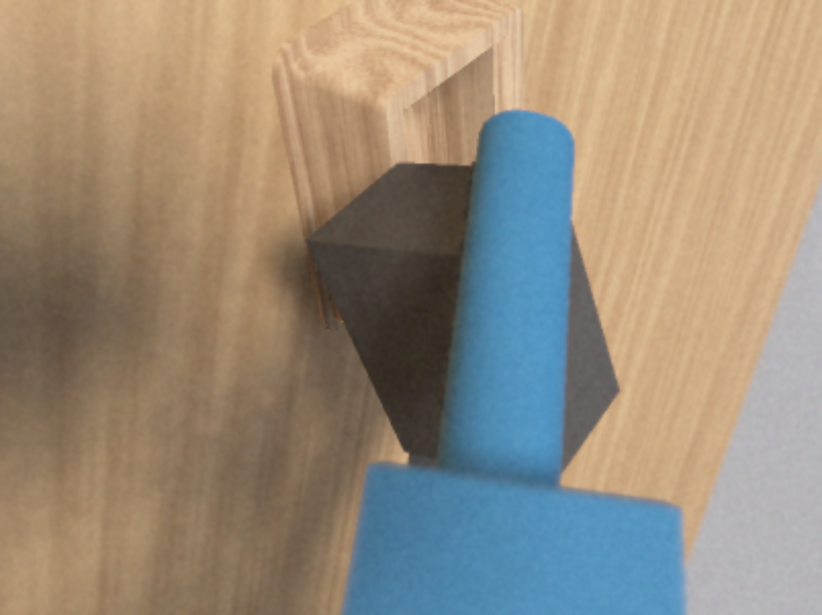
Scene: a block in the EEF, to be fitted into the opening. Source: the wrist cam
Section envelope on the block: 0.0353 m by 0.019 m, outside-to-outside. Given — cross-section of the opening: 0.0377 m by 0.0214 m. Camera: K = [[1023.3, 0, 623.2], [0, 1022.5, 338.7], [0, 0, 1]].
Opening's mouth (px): [466, 191]
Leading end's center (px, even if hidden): [397, 310]
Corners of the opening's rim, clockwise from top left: [413, 117], [504, 49], [507, 248], [431, 321]
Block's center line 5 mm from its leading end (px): [426, 314]
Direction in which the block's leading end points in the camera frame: [-0.87, -0.12, 0.48]
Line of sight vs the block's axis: 48.9°
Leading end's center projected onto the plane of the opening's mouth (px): [363, 294]
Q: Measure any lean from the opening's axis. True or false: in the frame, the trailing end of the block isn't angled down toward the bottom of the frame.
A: True
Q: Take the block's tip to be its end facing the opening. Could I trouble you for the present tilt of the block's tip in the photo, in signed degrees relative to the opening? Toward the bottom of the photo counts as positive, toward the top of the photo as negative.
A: +14.3°
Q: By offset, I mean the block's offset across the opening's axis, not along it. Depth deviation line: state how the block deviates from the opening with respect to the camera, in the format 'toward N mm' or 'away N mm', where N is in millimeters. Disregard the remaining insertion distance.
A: toward 15 mm
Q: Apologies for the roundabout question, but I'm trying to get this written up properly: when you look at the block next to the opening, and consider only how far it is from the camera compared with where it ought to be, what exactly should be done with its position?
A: Move it farther from the camera
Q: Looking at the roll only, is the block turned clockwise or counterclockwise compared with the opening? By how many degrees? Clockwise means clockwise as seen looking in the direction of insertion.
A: 0.0°
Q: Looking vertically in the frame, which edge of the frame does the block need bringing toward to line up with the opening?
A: The top edge
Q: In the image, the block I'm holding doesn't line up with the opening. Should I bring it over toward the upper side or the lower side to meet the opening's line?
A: upper
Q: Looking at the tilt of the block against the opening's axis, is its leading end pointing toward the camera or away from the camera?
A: Away
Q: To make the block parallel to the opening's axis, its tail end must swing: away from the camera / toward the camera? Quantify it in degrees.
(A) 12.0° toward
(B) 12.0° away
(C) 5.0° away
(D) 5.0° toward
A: B
